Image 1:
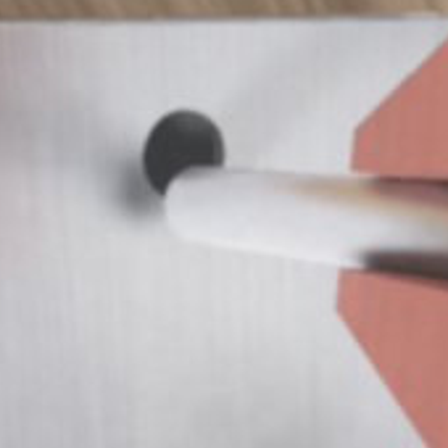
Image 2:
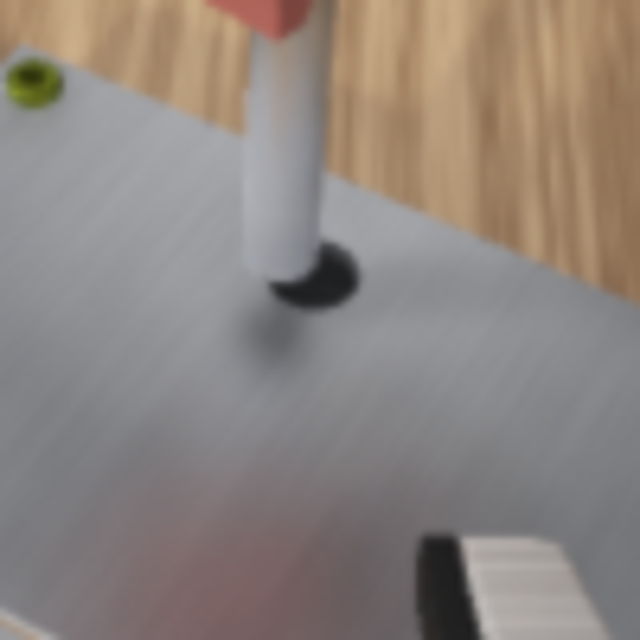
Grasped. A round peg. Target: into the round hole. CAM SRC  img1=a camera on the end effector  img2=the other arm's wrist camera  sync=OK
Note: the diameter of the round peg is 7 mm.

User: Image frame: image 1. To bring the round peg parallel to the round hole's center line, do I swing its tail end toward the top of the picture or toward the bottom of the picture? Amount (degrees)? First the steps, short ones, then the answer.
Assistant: Tip at [199, 204]
30 mm back along its center line: [401, 225]
If it were straight, that would be at [415, 264]
The difference has a component of 34.6 px toward the top of the picture
At about 13.74 px/mm, that's 34.6 / 13.74 = 2.5 mm
Its tail end leans asin(2.5 / 30) = 5° that way, so its tip points toward the bottom of the picture
Answer: Down, 5°

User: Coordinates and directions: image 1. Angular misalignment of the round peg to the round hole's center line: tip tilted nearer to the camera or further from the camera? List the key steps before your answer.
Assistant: Tip at [199, 204]
30 mm back along its center line: [401, 225]
If it were straight, that would be at [415, 264]
The difference has a component of 21.2 px nearer to the camera
At about 9.95 px/mm, that's 21.2 / 9.95 = 2.1 mm
Its tail end leans asin(2.1 / 30) = 4° that way, so its tip points further from the camera
Answer: Further

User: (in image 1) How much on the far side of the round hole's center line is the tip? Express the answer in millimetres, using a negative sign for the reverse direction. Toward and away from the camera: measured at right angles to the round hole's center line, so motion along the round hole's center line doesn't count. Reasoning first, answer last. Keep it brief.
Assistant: Image 1: tip at [199, 204], round hole at [185, 155]
Image 2: tip at [279, 255], round hole at [313, 274]
Let g be the gap along the axis, d the offset away from image 1's camera, and s the offset downward in image 1
s ≈ 4.1 mm
In image 1 it looks 2.2 mm out along the axis: 0.52 g + 0.85 d - 0.03 s = 2.2
In image 2 it looks 1.5 mm out along the axis: 0.67 g - 0.53 d - 0.53 s = 1.5
Solving: g = 5.2 mm, d = -0.4 mm
Answer: -0.4

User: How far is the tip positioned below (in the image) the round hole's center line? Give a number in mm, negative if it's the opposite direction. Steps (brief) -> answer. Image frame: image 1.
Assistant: Tip at [199, 204], round hole at [185, 155]
Gap along the axis ≈ 5.2 mm
Pushed straight in, it lands at [171, 196]
Its miss has a component of 42.7 px toward the bottom of the picture
Scale that way ≈ 10.35 px/mm
Offset = 42.7 / 10.35 = 4.1 mm
Answer: 4.1
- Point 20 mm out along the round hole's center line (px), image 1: [309, 183]
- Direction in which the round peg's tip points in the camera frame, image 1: [-0.64, -0.08, 0.76]
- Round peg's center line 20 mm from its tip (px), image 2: [290, 73]
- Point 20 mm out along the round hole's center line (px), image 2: [324, 117]
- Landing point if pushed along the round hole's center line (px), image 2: [278, 292]
